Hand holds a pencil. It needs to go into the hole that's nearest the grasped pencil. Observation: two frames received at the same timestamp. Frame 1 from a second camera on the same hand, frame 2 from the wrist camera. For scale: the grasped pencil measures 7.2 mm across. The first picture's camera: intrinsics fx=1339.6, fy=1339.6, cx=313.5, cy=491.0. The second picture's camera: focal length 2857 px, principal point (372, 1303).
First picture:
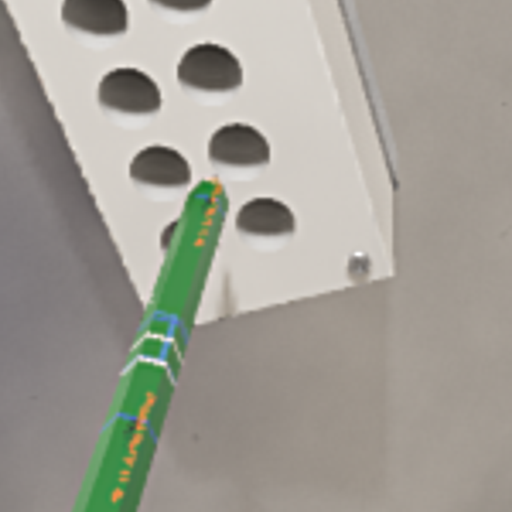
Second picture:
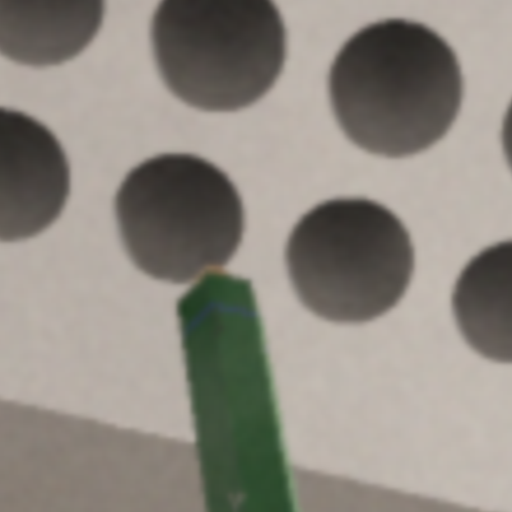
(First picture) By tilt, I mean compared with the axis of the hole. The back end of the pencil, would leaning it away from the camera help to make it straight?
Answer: Yes
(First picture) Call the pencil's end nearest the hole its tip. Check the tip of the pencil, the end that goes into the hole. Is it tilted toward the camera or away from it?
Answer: Away from it
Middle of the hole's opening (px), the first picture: (238, 153)
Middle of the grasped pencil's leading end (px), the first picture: (216, 177)
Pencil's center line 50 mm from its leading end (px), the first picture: (168, 320)
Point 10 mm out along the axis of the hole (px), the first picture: (234, 179)
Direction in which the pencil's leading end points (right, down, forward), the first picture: [0.08, -0.60, 0.80]
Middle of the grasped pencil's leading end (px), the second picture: (211, 266)
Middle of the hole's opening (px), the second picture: (178, 219)
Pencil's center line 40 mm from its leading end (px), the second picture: (251, 499)
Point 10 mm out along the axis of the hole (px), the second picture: (176, 268)
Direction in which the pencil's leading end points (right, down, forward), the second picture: [-0.11, -0.68, 0.72]
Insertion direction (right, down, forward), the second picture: [-0.03, -0.69, 0.72]
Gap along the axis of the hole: 13 mm
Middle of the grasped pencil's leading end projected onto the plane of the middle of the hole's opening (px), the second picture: (213, 202)
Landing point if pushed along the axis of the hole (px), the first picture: (222, 143)
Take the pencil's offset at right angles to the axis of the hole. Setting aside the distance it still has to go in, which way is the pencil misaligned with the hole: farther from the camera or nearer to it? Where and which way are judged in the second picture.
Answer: Nearer
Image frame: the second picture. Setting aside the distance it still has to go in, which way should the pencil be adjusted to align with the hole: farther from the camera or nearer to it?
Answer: Farther
